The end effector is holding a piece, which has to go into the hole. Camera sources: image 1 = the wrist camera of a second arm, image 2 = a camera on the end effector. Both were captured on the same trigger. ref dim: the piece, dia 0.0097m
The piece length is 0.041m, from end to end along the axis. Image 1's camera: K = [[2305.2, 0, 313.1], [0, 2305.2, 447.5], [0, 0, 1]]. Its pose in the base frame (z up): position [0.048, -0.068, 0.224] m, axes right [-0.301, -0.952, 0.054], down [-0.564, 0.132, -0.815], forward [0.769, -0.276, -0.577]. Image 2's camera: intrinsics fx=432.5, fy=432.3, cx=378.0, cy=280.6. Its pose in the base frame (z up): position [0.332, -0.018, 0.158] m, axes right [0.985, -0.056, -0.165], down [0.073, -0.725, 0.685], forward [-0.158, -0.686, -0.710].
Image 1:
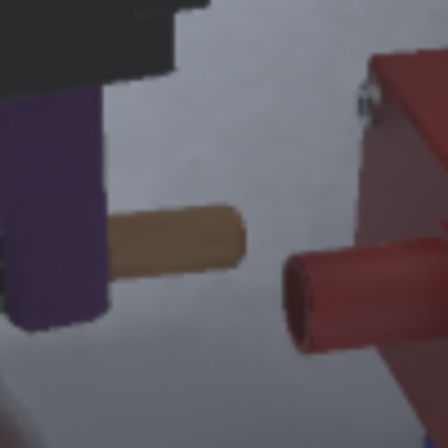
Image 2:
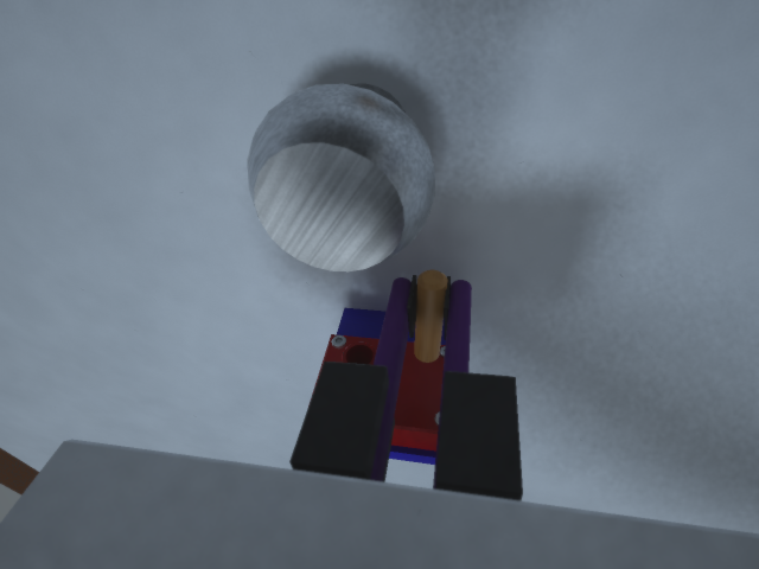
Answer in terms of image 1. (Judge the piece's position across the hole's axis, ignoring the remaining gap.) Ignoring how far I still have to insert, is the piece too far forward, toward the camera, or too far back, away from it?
It's too far back.

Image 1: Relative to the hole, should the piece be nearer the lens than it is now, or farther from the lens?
Nearer

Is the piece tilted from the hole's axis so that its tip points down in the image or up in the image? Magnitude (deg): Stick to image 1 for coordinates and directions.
1 deg down

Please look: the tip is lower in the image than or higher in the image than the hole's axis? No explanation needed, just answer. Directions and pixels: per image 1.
higher
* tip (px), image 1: [240, 235]
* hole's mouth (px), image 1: [295, 304]
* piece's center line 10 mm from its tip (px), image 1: [173, 241]
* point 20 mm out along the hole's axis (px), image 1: [152, 322]
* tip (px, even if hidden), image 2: [426, 354]
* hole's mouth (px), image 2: [359, 355]
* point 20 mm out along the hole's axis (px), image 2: [354, 321]
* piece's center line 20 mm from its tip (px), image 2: [429, 320]
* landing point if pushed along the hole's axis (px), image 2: [426, 354]
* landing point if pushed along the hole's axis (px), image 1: [242, 235]

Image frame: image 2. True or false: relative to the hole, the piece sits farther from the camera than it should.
False

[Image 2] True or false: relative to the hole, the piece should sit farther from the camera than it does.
True

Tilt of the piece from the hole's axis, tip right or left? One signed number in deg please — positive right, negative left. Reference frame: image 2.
-2

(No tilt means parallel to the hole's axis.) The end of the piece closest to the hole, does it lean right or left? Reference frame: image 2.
It leans left.
